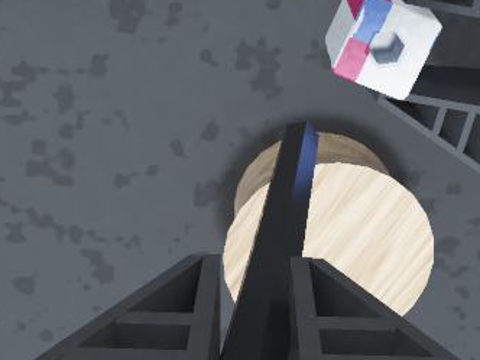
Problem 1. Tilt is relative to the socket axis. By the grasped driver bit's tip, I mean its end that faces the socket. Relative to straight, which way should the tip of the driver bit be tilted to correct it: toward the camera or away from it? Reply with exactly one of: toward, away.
toward
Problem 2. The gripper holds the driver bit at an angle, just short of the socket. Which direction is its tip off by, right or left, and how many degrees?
Right, 4 degrees
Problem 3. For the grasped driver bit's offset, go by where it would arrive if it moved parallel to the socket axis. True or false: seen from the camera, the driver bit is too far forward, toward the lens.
False
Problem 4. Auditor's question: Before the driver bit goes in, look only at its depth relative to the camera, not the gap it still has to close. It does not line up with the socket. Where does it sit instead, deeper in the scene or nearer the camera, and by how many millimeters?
Deeper in the scene, 4.0 mm
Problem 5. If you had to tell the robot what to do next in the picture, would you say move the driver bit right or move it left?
I'd say move it right.
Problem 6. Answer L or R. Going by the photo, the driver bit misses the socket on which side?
L
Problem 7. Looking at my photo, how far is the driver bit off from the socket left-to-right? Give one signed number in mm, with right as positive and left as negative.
-21.0 mm
